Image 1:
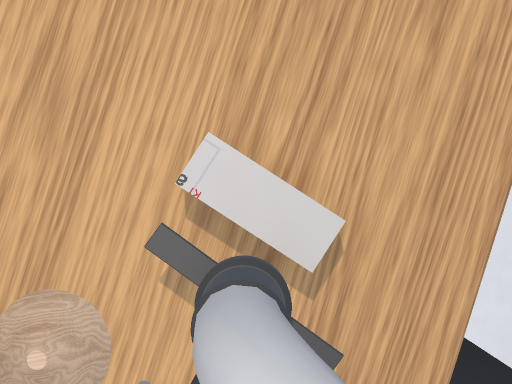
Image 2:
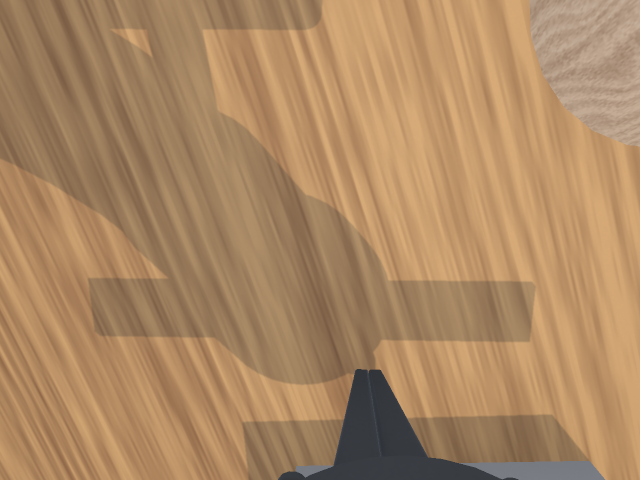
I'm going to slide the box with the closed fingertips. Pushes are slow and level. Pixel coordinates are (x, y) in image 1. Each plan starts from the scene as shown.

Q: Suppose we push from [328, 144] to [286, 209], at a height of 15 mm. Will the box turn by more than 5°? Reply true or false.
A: true

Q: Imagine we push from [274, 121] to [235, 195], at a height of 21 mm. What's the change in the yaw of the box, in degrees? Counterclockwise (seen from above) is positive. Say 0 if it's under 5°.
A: 25

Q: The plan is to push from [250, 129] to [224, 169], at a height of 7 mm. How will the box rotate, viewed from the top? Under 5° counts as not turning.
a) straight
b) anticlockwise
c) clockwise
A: b

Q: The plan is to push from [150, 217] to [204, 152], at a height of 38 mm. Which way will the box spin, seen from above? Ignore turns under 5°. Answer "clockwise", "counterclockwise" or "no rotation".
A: clockwise

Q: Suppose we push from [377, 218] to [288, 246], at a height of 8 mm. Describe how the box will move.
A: It slides, and turns clockwise by about 25° (seen from above).

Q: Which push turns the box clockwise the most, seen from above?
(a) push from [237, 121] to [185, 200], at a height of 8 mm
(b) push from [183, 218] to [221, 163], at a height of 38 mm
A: (b)

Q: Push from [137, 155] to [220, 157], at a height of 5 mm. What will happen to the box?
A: It slides, and turns clockwise by about 10° (seen from above).
